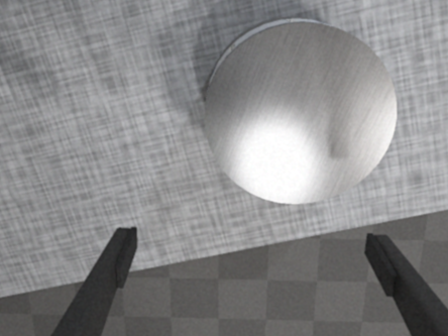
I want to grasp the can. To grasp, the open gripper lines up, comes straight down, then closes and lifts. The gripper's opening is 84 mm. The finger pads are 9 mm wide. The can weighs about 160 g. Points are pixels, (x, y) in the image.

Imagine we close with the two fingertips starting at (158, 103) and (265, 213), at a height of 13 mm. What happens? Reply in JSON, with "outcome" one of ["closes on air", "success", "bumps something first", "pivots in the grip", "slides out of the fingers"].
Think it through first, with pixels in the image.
Way in: clear.
Between the pads: nothing. They close 3 mm to the side of it.
Answer: {"outcome": "closes on air"}
